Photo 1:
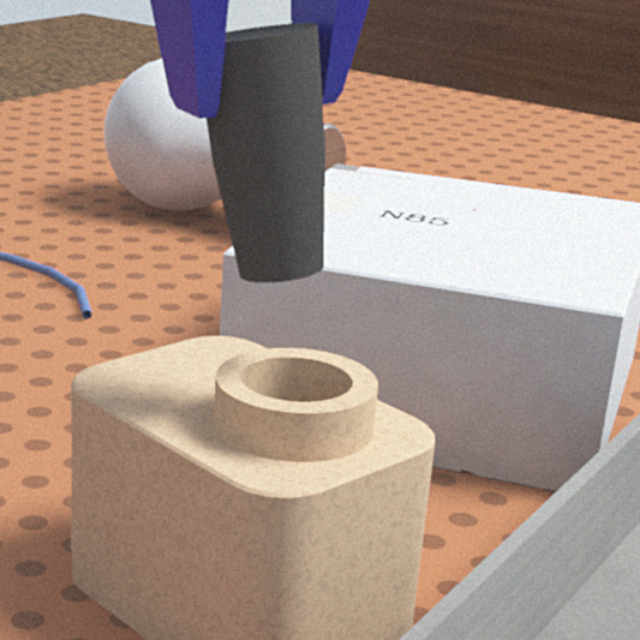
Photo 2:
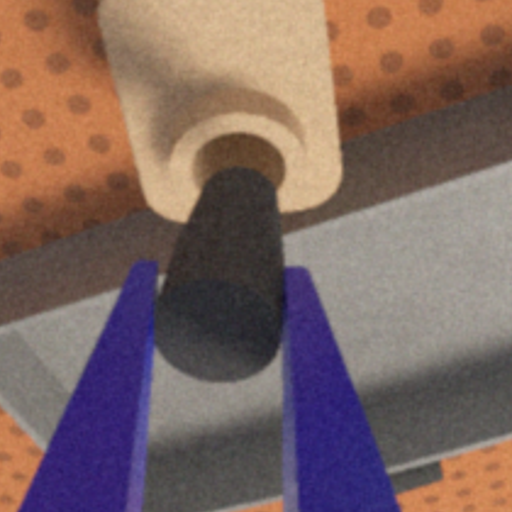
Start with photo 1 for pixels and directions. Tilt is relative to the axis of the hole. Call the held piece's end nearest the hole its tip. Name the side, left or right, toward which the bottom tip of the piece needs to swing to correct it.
left
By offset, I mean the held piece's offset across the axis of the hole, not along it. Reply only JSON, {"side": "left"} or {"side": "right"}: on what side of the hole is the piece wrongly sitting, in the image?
{"side": "left"}
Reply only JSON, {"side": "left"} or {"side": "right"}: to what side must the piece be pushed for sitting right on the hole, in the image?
{"side": "right"}
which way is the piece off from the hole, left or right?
left
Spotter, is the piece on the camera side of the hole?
No
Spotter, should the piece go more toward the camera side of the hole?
Yes
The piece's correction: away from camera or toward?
Toward the camera.
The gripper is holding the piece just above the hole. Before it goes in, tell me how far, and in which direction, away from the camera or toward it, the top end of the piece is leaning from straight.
4 degrees, away from the camera
